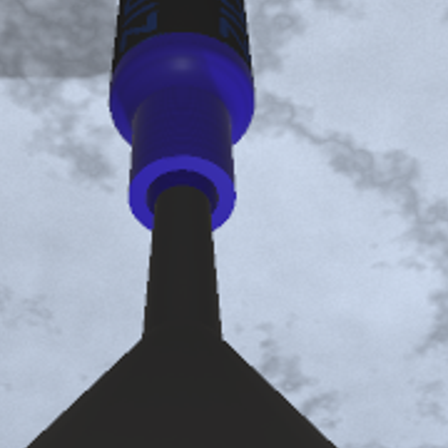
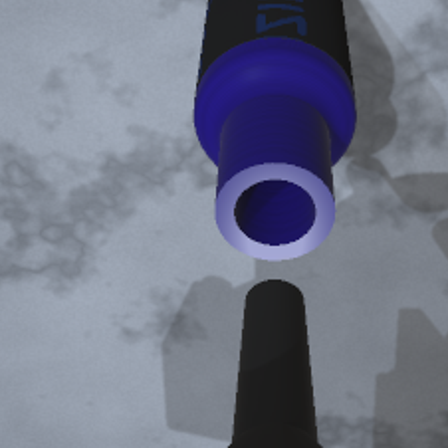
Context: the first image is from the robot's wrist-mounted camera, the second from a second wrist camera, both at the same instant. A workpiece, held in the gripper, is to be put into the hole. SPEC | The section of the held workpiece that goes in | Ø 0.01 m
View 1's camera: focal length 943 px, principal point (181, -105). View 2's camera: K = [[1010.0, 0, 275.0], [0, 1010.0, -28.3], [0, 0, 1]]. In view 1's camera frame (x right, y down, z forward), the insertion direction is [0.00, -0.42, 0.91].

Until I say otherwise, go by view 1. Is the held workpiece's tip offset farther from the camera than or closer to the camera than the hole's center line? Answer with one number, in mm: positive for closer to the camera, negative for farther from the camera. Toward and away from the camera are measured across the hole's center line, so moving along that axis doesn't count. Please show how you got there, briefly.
View 1: tip at (182, 206), hole at (182, 198)
View 2: tip at (274, 302), hole at (275, 213)
Let g be the gap along the axis, d the offset away from view 1's camera, and s the offset to the right in view 1
s ≈ 0.1 mm
In view 1 it looks 1.2 mm out along the axis: 0.68 g + 0.73 d = 1.2
In view 2 it looks 11.6 mm out along the axis: 0.62 g - 0.78 d = 11.6
Solving: g = 9.6 mm, d = -7.3 mm
Answer: 7.3
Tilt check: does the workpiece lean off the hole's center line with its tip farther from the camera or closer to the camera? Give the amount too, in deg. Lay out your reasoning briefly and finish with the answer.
If it were straight, the workpiece would be seen about 43° from end-on
It's seen about 43° from end-on
Its tail end leans 43 - 43 = 0°
Answer: 0 deg
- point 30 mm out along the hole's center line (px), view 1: (182, 366)
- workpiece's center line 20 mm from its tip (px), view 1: (182, 322)
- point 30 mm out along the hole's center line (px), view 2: (274, 383)
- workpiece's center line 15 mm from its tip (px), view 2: (274, 392)
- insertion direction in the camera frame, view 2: [0.00, -0.42, 0.91]
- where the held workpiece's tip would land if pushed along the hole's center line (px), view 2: (274, 254)
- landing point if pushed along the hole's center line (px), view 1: (182, 161)
